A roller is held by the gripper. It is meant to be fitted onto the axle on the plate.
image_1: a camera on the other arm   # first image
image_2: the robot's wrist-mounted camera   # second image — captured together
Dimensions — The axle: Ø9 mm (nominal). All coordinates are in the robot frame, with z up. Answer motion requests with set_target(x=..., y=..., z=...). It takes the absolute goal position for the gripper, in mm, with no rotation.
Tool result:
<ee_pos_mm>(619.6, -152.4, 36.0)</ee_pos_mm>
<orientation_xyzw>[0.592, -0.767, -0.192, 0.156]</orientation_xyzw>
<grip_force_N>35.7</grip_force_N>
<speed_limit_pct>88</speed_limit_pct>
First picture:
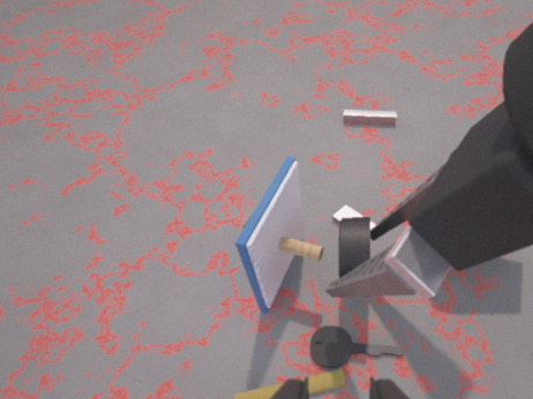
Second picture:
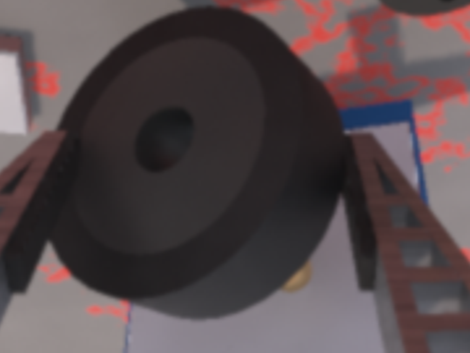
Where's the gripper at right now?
(619.6, -152.4, 36.0)
